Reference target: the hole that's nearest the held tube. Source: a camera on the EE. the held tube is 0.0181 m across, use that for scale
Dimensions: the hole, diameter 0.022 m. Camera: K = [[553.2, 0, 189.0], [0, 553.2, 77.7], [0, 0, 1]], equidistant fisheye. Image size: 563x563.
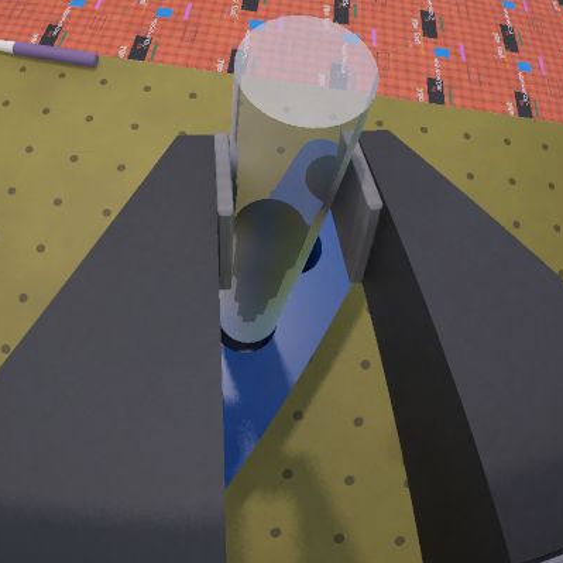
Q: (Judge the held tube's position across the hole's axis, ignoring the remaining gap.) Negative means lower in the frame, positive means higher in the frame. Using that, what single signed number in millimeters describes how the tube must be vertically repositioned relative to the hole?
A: +3.6 mm
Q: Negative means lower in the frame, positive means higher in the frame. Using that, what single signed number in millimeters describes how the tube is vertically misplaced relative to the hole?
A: -3.6 mm
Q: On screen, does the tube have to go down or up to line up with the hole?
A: Up
